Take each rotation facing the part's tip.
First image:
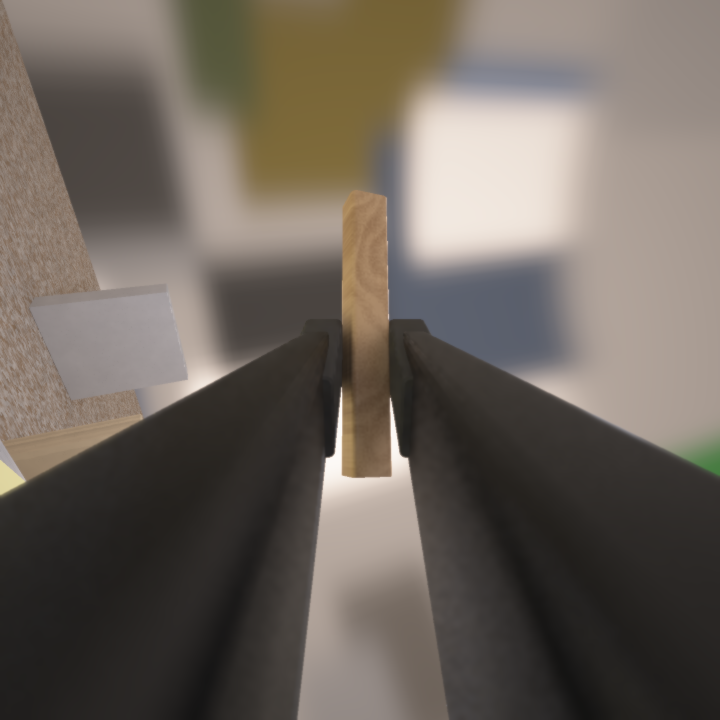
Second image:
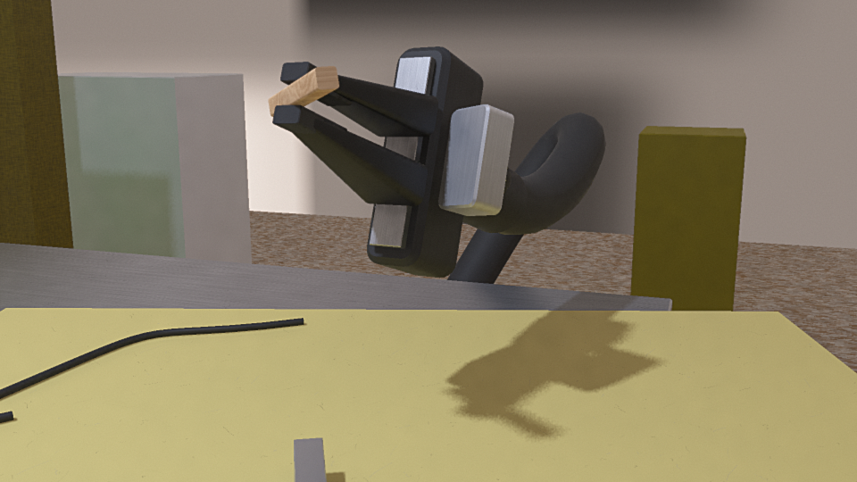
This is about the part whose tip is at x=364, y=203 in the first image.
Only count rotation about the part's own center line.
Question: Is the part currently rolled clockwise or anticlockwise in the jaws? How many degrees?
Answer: Anticlockwise, 20°
